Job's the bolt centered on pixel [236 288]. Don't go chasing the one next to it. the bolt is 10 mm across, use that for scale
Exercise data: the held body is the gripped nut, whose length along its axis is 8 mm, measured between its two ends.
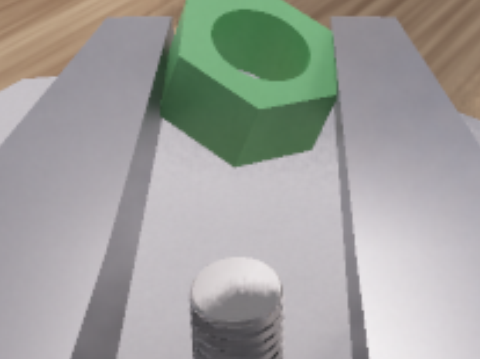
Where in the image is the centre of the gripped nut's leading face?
[237, 103]
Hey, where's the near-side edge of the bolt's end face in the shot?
[237, 323]
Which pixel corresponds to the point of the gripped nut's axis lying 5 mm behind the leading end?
[251, 68]
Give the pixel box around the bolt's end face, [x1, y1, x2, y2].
[190, 255, 282, 323]
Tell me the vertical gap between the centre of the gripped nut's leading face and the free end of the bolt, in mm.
17
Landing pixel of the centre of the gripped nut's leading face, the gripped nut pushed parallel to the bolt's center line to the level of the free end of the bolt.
[240, 227]
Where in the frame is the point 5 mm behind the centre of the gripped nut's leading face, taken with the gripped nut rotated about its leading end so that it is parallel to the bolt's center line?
[236, 61]
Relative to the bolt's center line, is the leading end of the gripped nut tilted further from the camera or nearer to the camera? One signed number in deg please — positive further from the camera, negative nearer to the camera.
12
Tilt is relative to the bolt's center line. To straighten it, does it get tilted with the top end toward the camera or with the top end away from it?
Top away
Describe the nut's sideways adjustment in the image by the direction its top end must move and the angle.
Left, 17°
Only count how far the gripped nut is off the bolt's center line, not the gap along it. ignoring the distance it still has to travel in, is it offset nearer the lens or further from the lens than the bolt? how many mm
further from the lens, 9 mm
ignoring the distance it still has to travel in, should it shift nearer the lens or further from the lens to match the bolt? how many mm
nearer the lens, 9 mm
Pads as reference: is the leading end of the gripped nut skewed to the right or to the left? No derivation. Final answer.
left
